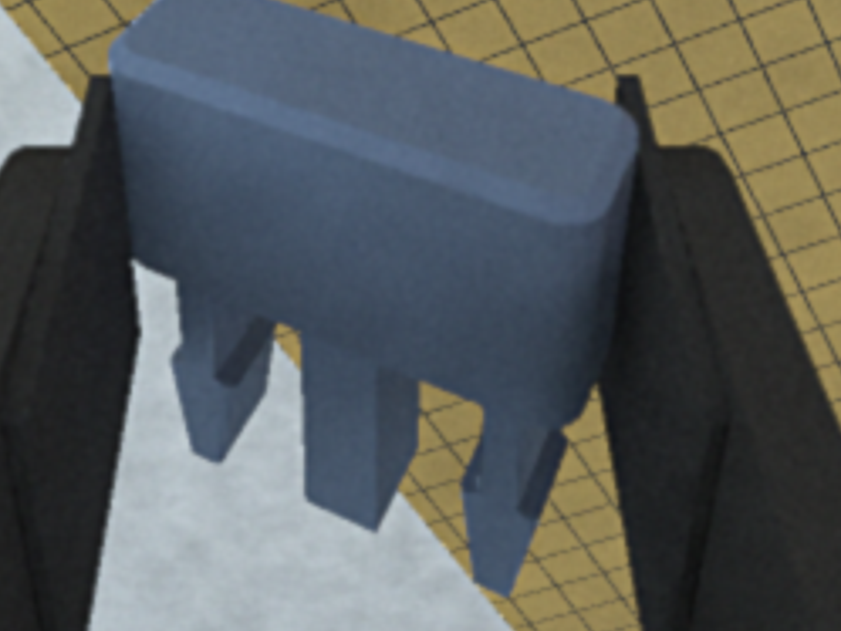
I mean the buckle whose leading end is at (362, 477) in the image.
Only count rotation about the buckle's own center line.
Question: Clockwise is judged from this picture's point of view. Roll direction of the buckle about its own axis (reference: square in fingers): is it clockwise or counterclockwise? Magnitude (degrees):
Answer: Clockwise, 26°
